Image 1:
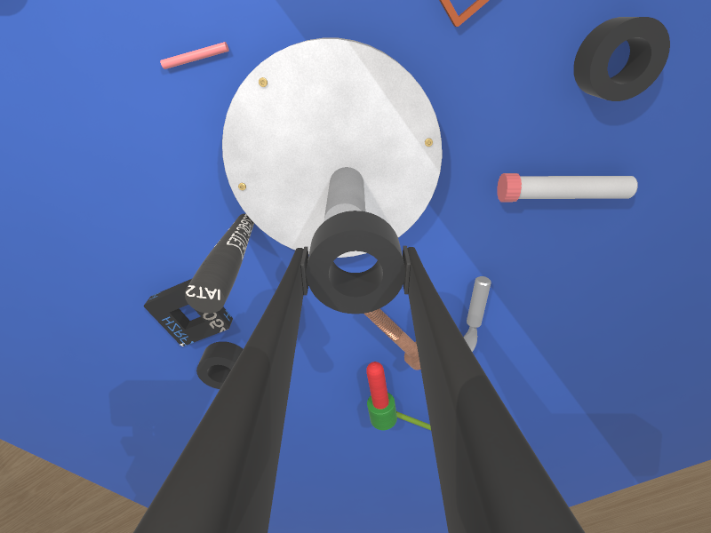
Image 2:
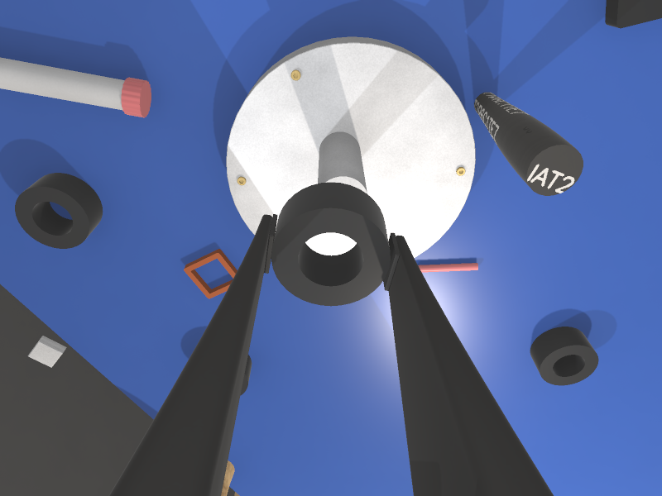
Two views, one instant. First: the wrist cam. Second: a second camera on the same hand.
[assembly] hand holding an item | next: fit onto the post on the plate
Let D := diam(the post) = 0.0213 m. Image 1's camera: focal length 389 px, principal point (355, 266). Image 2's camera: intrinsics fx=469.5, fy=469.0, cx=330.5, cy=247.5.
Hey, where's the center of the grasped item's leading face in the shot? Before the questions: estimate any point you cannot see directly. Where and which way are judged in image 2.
(331, 231)

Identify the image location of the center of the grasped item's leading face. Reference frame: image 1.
(355, 252)

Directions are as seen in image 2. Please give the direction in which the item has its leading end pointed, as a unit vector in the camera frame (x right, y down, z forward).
[0.01, -0.55, 0.83]

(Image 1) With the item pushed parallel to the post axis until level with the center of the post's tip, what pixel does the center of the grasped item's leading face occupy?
(355, 223)

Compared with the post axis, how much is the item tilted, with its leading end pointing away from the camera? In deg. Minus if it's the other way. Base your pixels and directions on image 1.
1.1

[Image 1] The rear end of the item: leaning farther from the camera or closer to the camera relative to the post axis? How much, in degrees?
1.1° closer

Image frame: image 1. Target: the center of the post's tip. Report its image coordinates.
(345, 223)

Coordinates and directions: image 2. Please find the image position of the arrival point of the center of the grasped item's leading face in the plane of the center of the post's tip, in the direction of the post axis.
(330, 197)

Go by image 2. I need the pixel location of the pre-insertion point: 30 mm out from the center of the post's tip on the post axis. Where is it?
(344, 237)

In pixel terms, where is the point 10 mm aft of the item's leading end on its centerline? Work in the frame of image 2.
(331, 246)

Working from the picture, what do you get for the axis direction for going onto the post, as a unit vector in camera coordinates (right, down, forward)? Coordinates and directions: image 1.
[0.00, -0.54, 0.84]

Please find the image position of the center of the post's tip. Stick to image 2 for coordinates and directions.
(342, 199)

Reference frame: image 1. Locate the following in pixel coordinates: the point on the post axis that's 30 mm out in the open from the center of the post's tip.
(343, 253)

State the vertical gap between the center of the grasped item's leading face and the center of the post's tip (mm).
27.9

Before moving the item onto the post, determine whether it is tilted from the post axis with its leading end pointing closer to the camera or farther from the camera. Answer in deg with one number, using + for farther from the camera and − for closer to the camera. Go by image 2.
-1.0
